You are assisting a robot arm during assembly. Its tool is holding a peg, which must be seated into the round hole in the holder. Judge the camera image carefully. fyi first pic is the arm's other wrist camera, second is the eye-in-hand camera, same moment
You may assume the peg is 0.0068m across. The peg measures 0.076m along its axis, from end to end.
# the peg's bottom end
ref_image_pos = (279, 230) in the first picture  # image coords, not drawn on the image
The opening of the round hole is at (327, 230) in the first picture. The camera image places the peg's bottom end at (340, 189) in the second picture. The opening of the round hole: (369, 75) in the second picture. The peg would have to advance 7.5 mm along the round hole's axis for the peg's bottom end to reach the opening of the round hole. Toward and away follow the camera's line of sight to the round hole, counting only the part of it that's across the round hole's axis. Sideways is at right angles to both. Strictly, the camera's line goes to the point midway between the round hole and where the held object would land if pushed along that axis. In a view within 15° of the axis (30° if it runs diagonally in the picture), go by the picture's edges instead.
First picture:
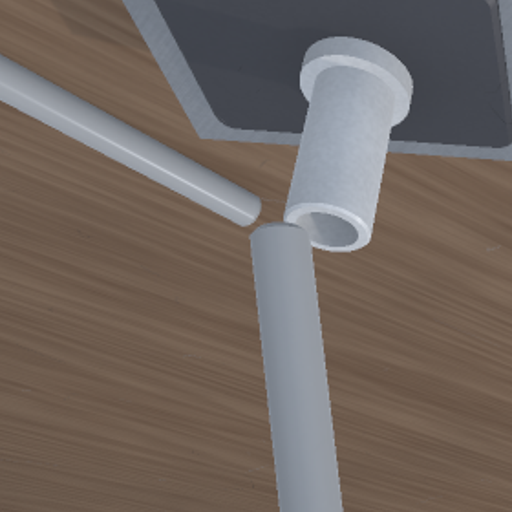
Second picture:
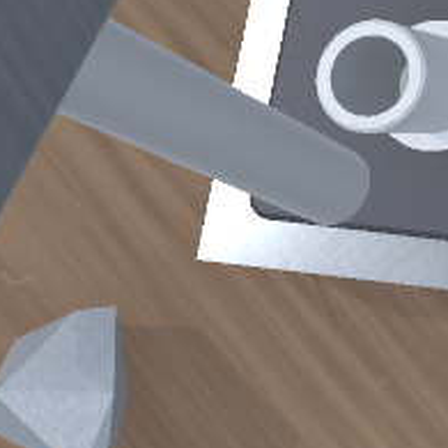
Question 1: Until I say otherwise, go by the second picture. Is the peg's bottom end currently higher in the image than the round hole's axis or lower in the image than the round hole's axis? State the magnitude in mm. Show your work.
Leading end at (340, 189), round hole at (369, 75)
Gap along the axis ≈ 7.5 mm
Pushed straight in, it lands at (367, 186)
Its miss has a component of 111.3 px down in the image
Scale that way ≈ 10.46 px/mm
Offset = 111.3 / 10.46 = 10.6 mm
Answer: 10.6 mm lower
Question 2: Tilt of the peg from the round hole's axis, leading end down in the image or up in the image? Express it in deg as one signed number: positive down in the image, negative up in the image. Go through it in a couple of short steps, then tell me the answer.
Leading end at (340, 189)
30 mm back along its center line: (136, 90)
If it were straight, that would be at (186, 207)
The difference has a component of 117.6 px up in the image
At about 14.82 px/mm, that's 117.6 / 14.82 = 7.9 mm
Its rear end leans asin(7.9 / 30) = 15° that way, so its leading end points down in the image
Answer: 15
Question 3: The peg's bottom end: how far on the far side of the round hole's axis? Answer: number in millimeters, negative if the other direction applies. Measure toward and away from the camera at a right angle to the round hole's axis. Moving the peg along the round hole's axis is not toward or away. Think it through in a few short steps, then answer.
The second picture: leading end at (340, 189), round hole at (369, 75)
The first picture: leading end at (279, 230), round hole at (327, 230)
Let g be the gap along the axis, d the offset away from the second picture's camera, and s the offset downward in the second picture
s ≈ 10.6 mm
In the second picture it looks 0.5 mm out along the axis: 0.32 g + 0.94 d - 0.12 s = 0.5
In the first picture it looks 1.4 mm out along the axis: 0.85 g - 0.23 d - 0.48 s = 1.4
Solving: g = 7.5 mm, d = -0.7 mm
Answer: -0.7
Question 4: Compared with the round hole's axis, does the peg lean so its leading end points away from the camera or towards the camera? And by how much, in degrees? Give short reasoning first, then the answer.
Leading end at (340, 189)
30 mm back along its center line: (136, 90)
If it were straight, that would be at (186, 207)
The difference has a component of 77.3 px away from the camera
At about 13.91 px/mm, that's 77.3 / 13.91 = 5.6 mm
Its rear end leans asin(5.6 / 30) = 11° that way, so its leading end points towards the camera
Answer: 11° towards
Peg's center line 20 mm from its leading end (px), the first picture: (297, 389)
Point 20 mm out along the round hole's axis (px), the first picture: (299, 362)
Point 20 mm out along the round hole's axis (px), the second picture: (291, 64)
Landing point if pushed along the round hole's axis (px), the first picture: (290, 180)
